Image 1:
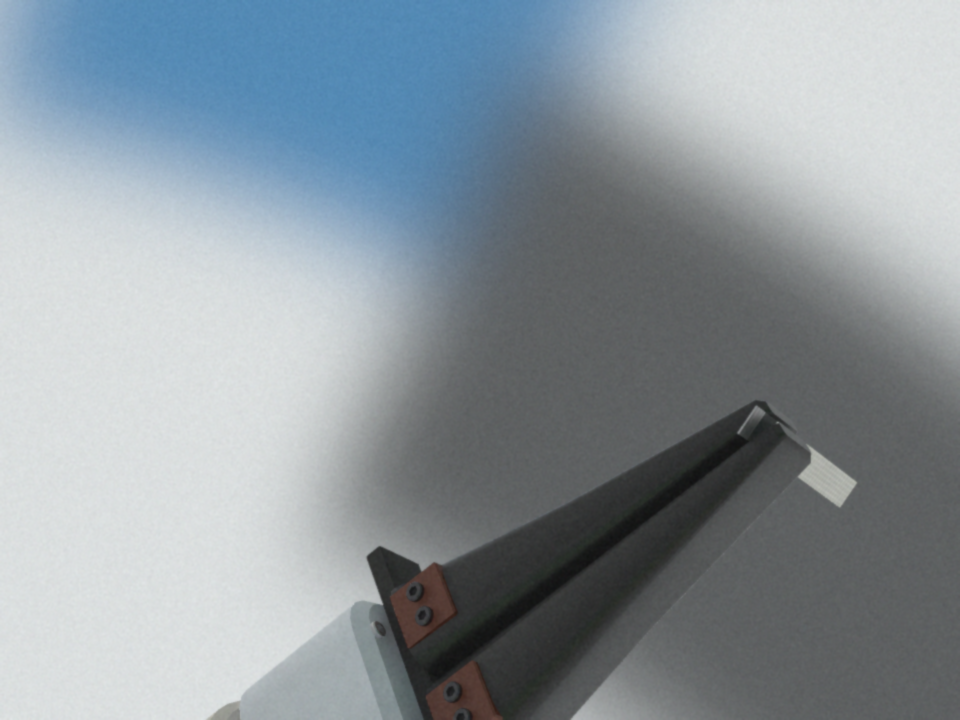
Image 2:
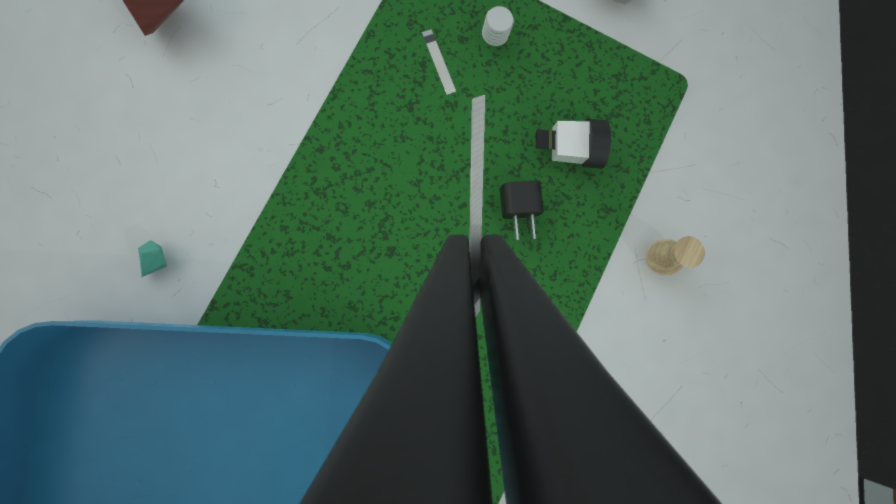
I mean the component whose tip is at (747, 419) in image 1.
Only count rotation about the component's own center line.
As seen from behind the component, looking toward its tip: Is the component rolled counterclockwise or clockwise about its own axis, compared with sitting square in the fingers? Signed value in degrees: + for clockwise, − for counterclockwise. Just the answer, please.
+22
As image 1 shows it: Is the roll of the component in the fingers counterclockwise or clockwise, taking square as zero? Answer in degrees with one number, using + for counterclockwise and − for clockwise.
+22
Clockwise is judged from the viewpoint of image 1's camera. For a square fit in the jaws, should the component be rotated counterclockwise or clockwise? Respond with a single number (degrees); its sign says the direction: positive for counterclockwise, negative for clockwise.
-22
